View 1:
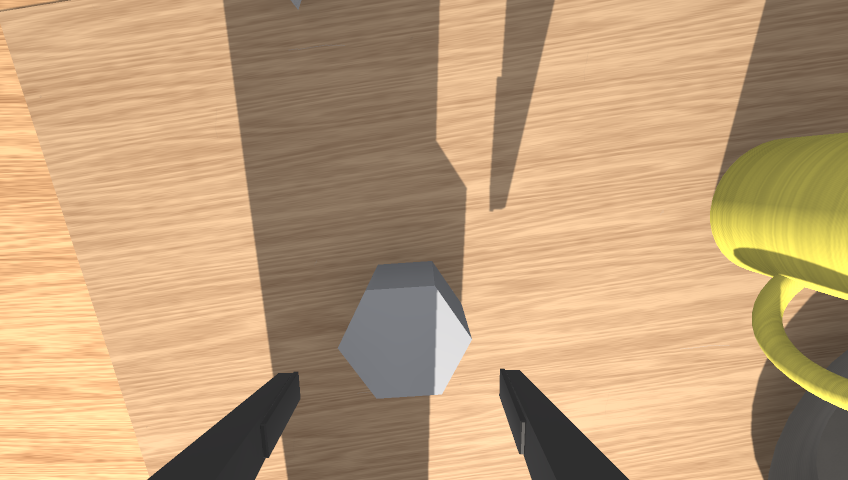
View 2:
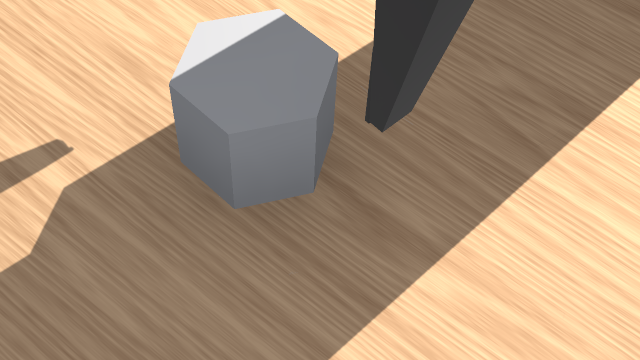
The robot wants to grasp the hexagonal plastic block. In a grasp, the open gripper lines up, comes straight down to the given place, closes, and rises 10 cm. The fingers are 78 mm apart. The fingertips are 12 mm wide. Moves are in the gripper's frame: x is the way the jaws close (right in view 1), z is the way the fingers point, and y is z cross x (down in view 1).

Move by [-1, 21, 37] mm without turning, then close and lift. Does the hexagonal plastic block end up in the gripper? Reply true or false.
false

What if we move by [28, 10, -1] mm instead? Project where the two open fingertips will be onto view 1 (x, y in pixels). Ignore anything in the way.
[372, 409] and [571, 406]

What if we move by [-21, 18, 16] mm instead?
[268, 402] and [444, 399]

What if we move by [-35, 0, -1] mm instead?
[209, 387] and [410, 385]
